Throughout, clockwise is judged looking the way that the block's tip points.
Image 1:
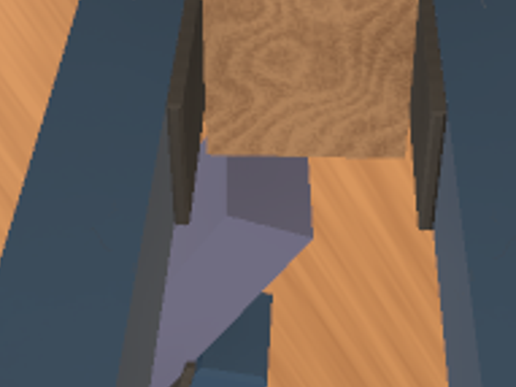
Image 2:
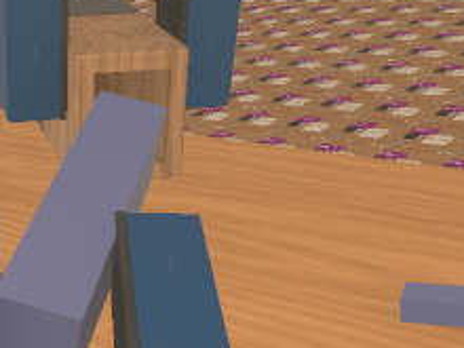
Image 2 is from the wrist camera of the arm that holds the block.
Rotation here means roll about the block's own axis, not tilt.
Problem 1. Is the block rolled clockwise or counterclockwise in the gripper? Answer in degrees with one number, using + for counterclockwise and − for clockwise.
-6
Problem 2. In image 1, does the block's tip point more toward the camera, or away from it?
toward
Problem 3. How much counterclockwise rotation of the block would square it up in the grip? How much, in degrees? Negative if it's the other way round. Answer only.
6
